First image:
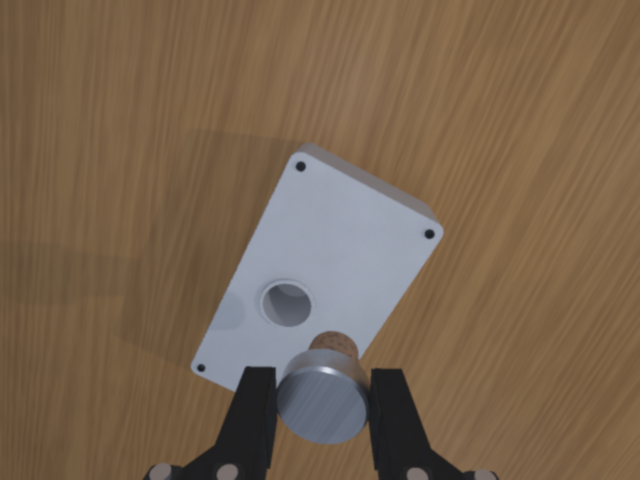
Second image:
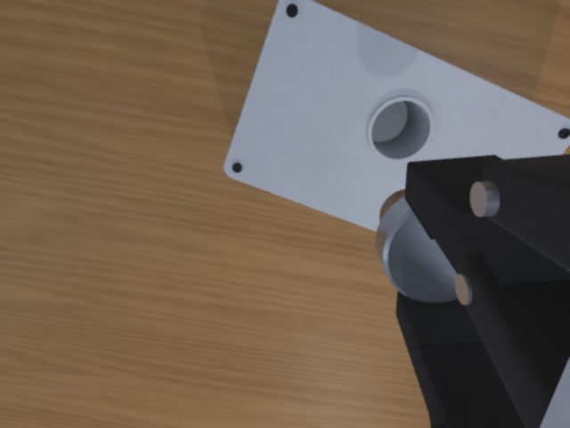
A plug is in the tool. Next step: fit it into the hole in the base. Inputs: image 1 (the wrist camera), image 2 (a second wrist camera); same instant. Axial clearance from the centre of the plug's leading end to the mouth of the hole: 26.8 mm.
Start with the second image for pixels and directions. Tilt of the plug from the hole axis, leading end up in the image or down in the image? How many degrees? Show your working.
Leading end at (407, 215)
30 mm back along its center line: (442, 253)
If it were straight, that would be at (440, 262)
The difference has a component of 9.0 px up in the image
At about 3.3 px/mm, that's 9.0 / 3.3 = 2.7 mm
Its back end leans asin(2.7 / 30) = 5° that way, so its leading end points down in the image
=> Down, 5°
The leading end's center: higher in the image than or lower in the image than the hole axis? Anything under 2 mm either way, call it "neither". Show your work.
Leading end at (407, 215), hole at (400, 131)
Gap along the axis ≈ 26.8 mm
Pushed straight in, it lands at (387, 187)
Its miss has a component of 56.9 px down in the image
Scale that way ≈ 2.46 px/mm
Offset = 56.9 / 2.46 = 23.1 mm
=> Lower
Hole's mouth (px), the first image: (286, 305)
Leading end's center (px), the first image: (334, 352)
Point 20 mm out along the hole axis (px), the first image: (279, 330)
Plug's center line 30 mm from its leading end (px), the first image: (320, 407)
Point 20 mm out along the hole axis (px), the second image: (417, 143)
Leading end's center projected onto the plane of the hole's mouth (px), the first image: (336, 316)
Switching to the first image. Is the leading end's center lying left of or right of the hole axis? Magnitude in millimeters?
Right, 23.2 mm
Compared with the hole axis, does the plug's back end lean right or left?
Left
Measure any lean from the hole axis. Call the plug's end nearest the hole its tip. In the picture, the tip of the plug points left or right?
right
